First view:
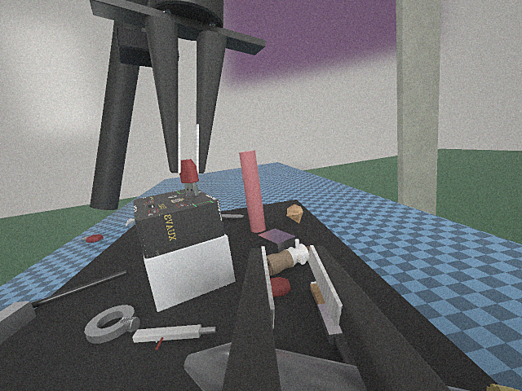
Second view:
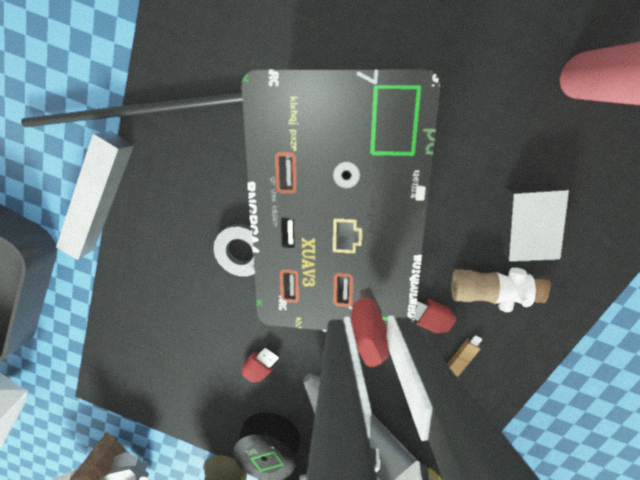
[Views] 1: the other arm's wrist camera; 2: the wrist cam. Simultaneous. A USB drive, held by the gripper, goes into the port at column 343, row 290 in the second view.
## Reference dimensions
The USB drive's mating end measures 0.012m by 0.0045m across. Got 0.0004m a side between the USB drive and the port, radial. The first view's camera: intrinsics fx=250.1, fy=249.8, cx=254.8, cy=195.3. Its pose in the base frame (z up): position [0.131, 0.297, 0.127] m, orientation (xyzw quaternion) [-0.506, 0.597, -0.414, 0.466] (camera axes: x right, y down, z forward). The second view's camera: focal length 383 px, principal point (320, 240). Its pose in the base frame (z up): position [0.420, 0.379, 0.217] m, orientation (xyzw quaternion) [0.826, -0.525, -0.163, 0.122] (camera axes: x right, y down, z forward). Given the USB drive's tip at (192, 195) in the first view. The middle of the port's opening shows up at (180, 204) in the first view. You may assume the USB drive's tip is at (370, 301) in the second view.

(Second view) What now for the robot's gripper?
Roll the USB drive 26 deg clockwise, as seen from its back end. Move the USB drive 11.5 mm to the left. Then slide it straight in.
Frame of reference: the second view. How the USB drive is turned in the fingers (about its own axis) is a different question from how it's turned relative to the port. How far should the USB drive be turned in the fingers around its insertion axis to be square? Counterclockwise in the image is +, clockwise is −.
-26°
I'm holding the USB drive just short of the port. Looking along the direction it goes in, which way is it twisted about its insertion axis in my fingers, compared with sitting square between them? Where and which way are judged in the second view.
Counterclockwise
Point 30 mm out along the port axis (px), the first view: (173, 170)
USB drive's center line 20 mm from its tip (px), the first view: (188, 172)
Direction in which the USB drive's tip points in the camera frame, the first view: [0.14, 0.97, 0.22]
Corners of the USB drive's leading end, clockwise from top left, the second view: (359, 290), (370, 286), (382, 311), (371, 315)
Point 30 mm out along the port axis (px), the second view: (335, 333)
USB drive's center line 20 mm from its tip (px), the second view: (369, 331)
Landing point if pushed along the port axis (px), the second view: (371, 293)
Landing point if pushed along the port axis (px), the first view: (194, 201)
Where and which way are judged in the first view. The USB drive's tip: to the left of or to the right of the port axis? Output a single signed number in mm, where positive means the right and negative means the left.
11.4
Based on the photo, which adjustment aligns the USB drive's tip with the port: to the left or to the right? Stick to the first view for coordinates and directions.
Left
